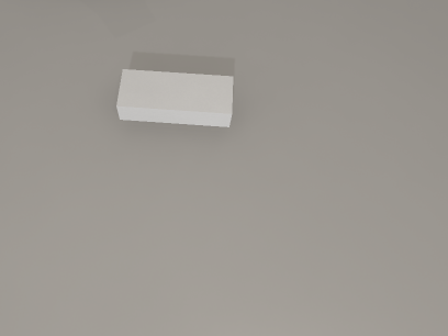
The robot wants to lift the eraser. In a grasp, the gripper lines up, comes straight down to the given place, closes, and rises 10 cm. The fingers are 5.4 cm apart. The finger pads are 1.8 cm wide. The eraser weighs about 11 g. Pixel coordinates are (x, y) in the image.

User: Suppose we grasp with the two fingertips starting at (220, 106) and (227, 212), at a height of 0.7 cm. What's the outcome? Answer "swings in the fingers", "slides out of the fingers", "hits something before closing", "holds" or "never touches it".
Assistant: hits something before closing
